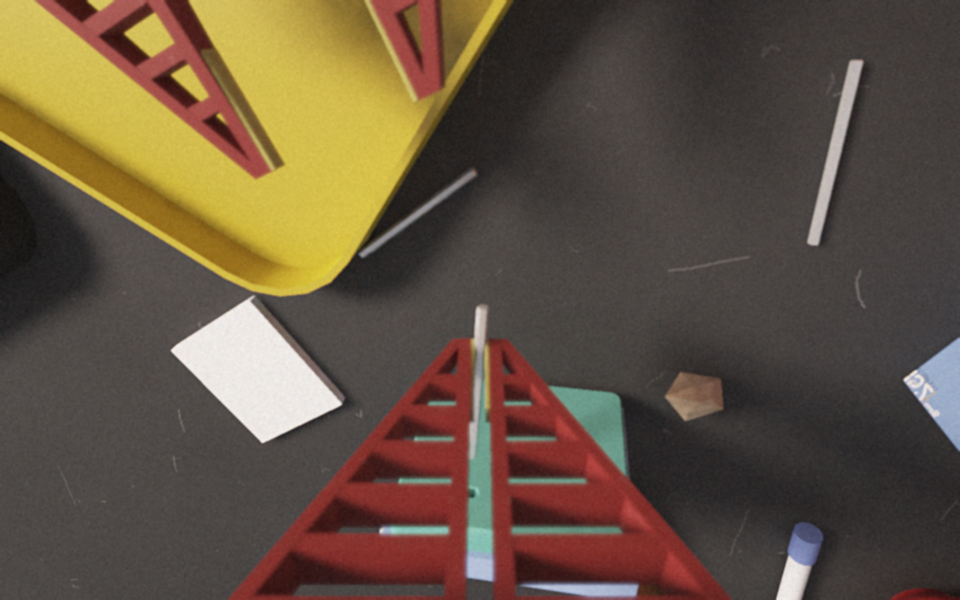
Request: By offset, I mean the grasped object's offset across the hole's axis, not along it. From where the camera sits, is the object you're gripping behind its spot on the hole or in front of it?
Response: Behind
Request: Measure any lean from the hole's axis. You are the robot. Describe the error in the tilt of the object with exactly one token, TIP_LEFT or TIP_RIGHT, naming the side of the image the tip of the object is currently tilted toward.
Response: TIP_LEFT
